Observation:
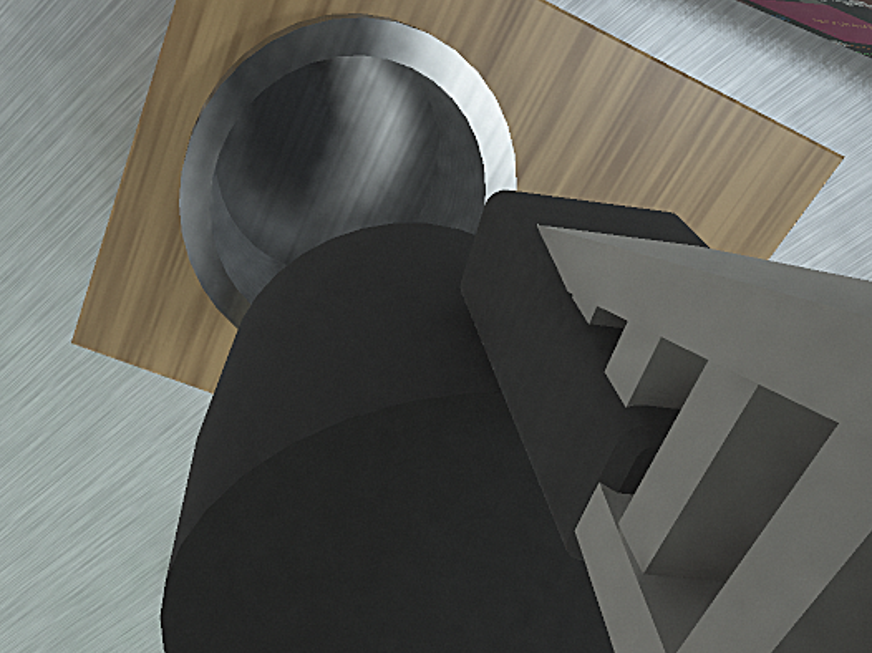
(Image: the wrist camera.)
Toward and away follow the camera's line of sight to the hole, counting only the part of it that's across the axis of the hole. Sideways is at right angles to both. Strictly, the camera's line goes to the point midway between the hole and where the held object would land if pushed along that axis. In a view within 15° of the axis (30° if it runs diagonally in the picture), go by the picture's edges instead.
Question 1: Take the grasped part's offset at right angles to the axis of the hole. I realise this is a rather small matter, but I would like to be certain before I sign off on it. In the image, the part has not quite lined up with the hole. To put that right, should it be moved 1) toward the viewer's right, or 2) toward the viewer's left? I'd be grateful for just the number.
1

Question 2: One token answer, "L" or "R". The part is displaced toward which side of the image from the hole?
L

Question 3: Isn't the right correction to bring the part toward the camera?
Yes

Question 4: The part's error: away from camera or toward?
Away from the camera.

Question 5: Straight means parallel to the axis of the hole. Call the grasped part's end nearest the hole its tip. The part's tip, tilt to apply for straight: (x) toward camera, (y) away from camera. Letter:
y

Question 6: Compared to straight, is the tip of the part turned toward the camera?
Yes

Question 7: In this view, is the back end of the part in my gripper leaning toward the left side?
Yes

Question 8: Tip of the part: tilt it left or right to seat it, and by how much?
Left by 4°

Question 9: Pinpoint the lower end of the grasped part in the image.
(391, 382)

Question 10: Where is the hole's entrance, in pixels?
(347, 210)

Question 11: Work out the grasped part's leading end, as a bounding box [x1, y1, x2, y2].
[227, 223, 558, 505]

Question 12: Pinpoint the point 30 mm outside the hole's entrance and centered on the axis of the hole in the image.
(387, 304)

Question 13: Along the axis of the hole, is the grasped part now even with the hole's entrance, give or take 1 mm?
no

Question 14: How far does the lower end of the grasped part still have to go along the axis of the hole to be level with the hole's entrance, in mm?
35 mm

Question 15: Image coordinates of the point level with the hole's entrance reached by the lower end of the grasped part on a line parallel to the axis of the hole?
(345, 252)

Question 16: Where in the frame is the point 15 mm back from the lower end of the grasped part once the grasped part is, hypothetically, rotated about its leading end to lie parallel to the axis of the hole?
(426, 480)
